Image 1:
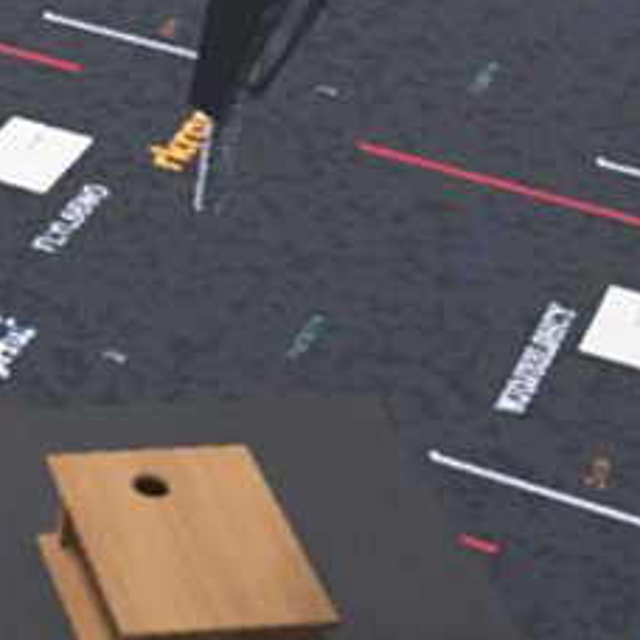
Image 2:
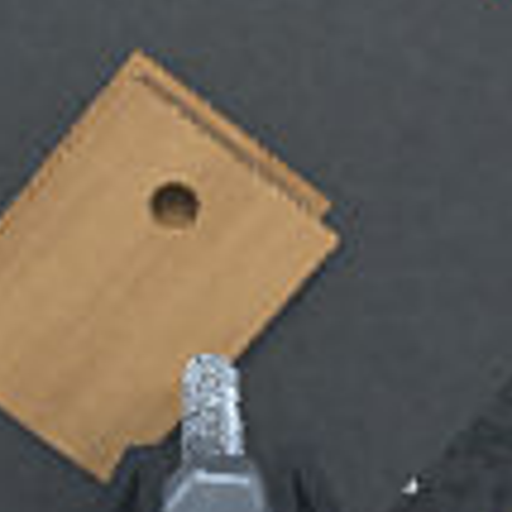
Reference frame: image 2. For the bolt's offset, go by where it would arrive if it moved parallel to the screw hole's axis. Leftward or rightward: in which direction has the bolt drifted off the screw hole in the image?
Rightward
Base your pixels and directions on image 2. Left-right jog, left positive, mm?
6.4 mm
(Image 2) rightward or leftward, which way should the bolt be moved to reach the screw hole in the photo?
leftward
